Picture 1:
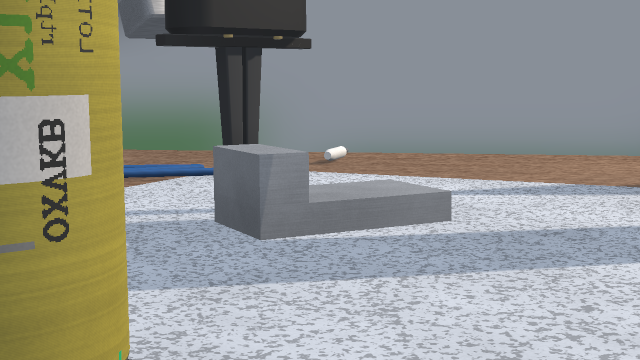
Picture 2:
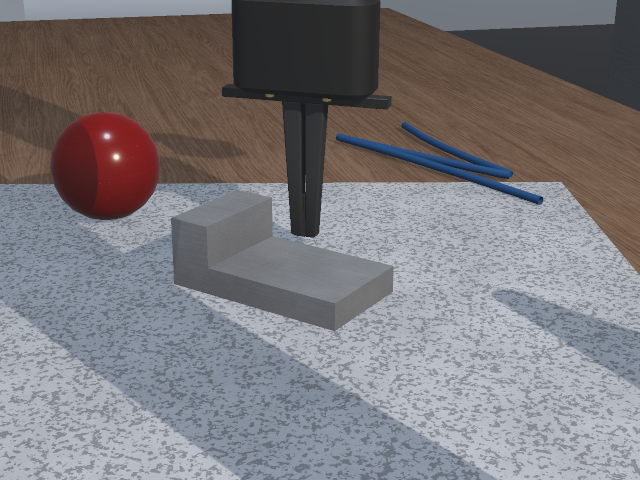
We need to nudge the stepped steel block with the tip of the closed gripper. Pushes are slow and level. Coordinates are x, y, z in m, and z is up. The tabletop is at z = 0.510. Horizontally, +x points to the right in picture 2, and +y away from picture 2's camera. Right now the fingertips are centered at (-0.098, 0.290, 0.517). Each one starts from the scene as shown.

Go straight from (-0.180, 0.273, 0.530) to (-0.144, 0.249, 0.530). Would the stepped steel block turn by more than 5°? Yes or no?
No

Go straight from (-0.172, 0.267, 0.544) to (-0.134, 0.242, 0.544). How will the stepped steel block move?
It slides along with almost no turn.

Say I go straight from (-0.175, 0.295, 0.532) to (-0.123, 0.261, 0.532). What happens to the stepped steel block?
It slides, and turns clockwise by about 15° (seen from above).
